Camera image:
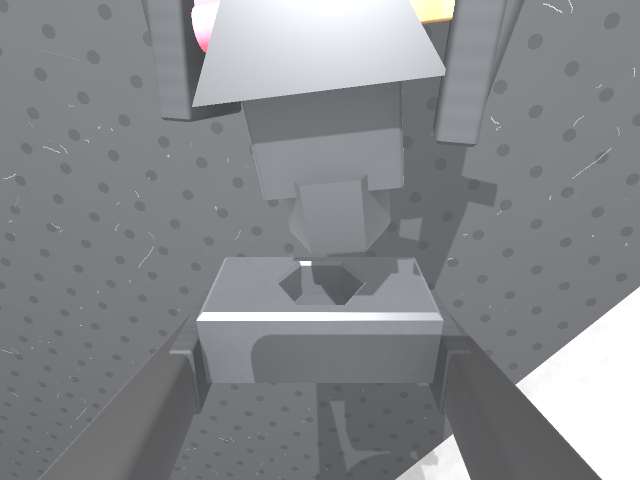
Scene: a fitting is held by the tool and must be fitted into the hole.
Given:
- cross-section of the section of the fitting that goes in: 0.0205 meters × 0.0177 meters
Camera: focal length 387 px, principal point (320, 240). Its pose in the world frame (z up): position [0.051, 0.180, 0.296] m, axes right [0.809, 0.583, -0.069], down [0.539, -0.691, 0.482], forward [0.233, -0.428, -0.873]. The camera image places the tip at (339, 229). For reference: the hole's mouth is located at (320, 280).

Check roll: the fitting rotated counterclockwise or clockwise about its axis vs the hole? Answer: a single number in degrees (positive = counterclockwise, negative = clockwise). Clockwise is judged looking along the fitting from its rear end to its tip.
-4
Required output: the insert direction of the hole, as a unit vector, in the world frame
[0.59, -0.81, 0.05]
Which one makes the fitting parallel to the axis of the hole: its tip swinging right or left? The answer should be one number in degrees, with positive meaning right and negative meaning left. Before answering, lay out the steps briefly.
Tip at (339, 229)
30 mm back along its center line: (320, 73)
If it were straight, that would be at (343, 69)
The difference has a component of 23.3 px left
At about 6.02 px/mm, that's 23.3 / 6.02 = 3.9 mm
Its rear end leans asin(3.9 / 30) = 7° that way, so its tip points right
Final answer: -7
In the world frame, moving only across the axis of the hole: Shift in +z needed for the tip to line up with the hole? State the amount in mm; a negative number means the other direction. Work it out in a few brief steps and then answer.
Move right ≈ -4.3 mm, along [0.81, 0.59, -0.04]
Move away from the camera ≈ 19.8 mm, along [-0.01, -0.07, -1.00]
z: -4.3 × -0.04 + 19.8 × -1.0 = -19.6 mm
Final answer: -19.6
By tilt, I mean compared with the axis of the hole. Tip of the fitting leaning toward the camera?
No
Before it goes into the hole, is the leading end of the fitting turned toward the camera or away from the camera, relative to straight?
away
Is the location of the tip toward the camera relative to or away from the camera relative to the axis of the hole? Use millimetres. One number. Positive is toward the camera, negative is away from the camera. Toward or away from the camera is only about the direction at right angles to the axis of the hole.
19.8
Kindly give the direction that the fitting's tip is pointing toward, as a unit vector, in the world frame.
[0.68, -0.73, -0.07]
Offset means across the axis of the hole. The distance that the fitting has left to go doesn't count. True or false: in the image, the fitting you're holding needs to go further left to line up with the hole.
True
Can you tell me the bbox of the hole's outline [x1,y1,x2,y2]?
[280, 262, 361, 302]
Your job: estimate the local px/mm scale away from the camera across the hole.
1.9
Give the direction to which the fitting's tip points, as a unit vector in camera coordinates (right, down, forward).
[0.13, 0.83, 0.54]
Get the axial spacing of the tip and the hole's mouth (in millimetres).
24.6 mm
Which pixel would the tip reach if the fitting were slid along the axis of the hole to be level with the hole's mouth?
(337, 326)
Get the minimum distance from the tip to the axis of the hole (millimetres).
20.2 mm
